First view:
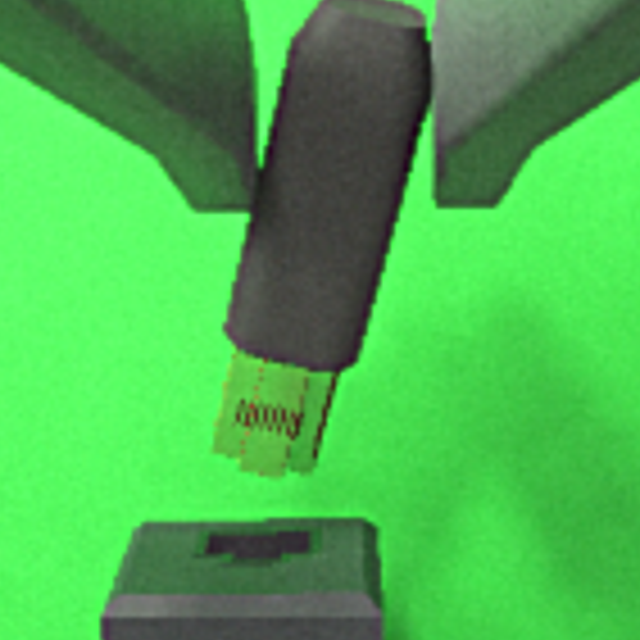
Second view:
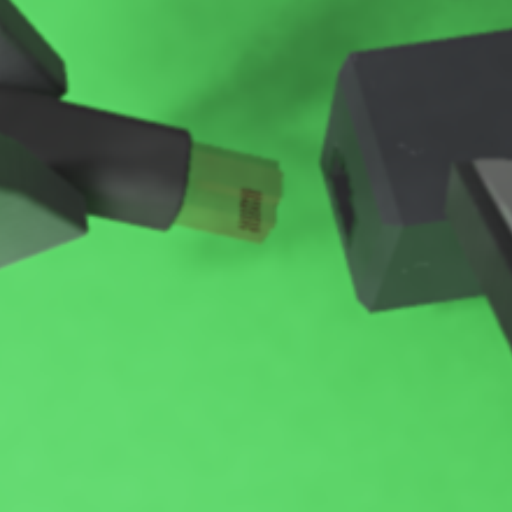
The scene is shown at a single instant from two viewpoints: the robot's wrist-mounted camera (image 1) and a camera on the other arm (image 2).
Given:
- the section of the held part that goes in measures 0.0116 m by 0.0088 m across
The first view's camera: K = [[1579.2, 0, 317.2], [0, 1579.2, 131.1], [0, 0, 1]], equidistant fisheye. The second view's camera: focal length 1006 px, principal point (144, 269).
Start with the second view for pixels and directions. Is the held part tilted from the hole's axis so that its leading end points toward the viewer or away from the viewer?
Away
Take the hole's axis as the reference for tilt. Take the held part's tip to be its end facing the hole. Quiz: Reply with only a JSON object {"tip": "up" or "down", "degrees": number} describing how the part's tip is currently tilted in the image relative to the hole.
{"tip": "down", "degrees": 21}
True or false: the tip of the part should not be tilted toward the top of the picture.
False
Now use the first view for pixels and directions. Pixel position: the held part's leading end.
(263, 449)
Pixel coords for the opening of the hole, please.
(258, 543)
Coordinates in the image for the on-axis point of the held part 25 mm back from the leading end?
(311, 258)
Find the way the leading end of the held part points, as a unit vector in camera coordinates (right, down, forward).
[-0.22, 0.90, 0.37]
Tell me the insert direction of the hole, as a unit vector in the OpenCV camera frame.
[0.02, 1.00, 0.09]
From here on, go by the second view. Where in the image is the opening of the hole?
(342, 196)
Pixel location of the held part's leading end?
(270, 202)
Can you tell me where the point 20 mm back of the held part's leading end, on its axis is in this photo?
(148, 174)
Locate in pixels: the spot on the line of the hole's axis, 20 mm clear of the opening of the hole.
(217, 215)
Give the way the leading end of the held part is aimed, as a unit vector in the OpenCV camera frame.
[0.96, 0.20, 0.17]
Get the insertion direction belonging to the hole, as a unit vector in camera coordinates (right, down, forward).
[0.99, -0.15, 0.03]
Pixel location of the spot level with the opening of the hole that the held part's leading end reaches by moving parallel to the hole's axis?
(341, 192)
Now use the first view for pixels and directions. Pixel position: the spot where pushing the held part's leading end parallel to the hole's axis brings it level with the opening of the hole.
(266, 542)
